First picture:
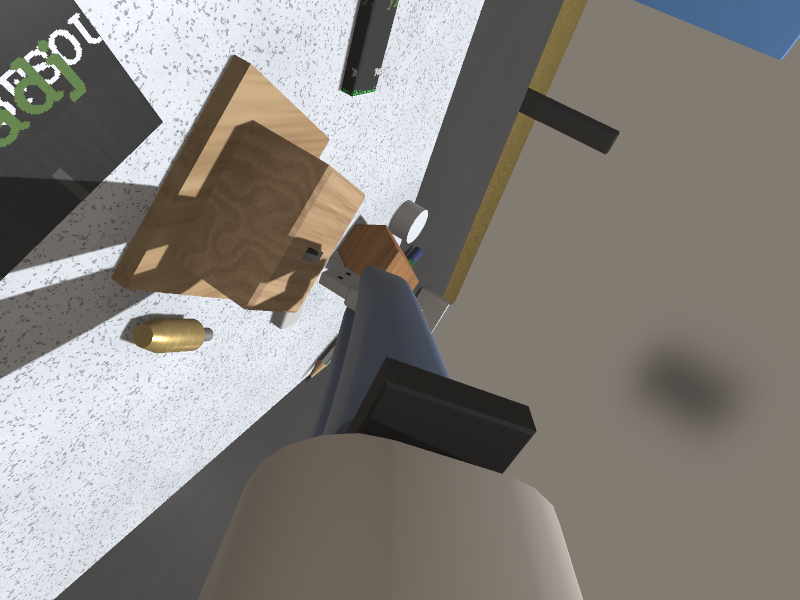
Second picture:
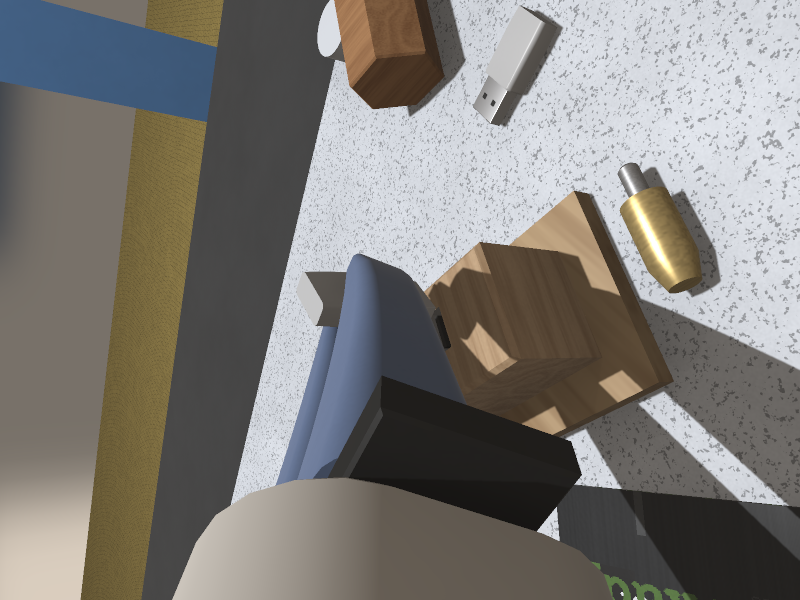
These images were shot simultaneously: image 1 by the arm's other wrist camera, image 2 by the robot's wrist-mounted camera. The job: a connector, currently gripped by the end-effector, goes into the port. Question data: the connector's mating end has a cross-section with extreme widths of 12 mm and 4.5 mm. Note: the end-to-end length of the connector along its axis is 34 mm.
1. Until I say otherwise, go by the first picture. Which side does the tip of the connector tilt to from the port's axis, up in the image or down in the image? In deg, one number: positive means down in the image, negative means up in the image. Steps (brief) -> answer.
Tip at (329, 273)
10 mm back along its center line: (352, 287)
If it were straight, that would be at (352, 288)
The difference has a component of 0.7 px up in the image
At about 2.89 px/mm, that's 0.7 / 2.89 = 0.2 mm
Its tail end leans asin(0.2 / 10) = 1° that way, so its tip points down in the image
Answer: 1

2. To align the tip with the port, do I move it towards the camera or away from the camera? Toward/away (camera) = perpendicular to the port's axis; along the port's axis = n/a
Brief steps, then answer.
The first picture: tip at (329, 273), port at (312, 255)
The second picture: tip at (423, 300), port at (440, 330)
Let g be the gap along the axis, d the offset away from the first picture's camera, and s the offset downward in the first picture
s ≈ 1.9 mm
In the first picture it looks 8.1 mm out along the axis: 0.91 g + 0.42 d = 8.1
In the second picture it looks -8.0 mm across the axis (down is positive): -0.94 d - 0.35 s = -8.0
Solving: g = 5.3 mm, d = 7.8 mm
Answer: Towards

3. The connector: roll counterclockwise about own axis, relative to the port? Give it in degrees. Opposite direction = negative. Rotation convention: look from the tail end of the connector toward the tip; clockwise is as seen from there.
23

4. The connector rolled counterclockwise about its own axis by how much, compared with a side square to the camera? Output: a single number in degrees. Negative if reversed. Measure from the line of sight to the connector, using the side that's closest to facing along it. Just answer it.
30

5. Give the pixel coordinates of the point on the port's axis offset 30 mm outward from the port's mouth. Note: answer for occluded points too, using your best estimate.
(384, 302)

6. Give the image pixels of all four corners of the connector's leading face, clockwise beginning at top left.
(321, 271), (340, 264), (337, 274), (318, 282)

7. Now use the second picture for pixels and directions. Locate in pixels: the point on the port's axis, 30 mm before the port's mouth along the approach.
(346, 328)

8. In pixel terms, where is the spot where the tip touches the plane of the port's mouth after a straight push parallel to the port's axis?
(438, 301)

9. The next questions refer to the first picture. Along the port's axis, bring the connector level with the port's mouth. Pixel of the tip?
(317, 265)

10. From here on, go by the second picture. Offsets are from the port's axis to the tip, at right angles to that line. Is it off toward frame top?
Yes
